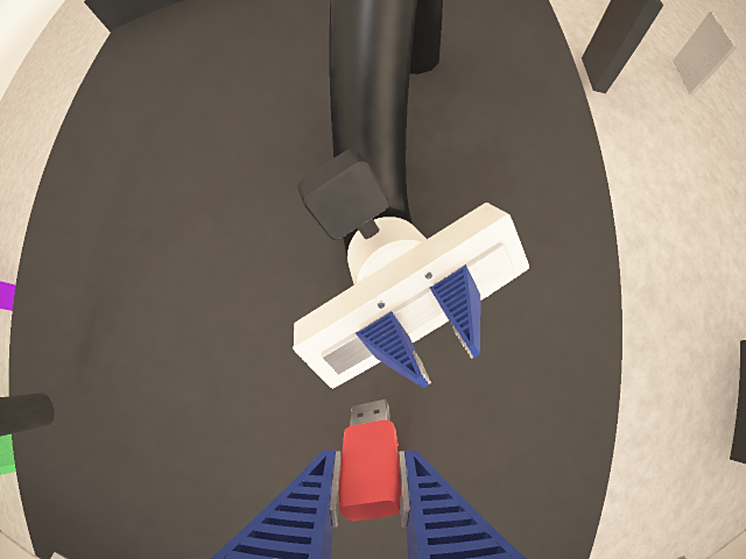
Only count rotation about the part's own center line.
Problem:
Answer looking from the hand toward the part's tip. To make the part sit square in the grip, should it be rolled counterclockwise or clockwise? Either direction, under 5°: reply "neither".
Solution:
Clockwise
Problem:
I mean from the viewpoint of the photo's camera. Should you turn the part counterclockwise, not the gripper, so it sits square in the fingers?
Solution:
No
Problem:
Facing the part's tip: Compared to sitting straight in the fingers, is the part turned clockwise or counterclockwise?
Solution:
Clockwise
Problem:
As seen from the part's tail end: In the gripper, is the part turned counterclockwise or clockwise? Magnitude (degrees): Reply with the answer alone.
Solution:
16° counterclockwise
